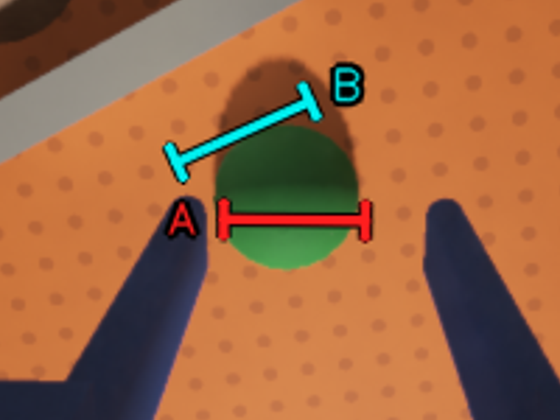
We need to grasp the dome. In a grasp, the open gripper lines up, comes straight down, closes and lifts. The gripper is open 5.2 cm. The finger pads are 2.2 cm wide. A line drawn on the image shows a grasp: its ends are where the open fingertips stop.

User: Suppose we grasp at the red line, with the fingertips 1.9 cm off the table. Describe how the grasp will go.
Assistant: It slips out of the fingers as they lift.
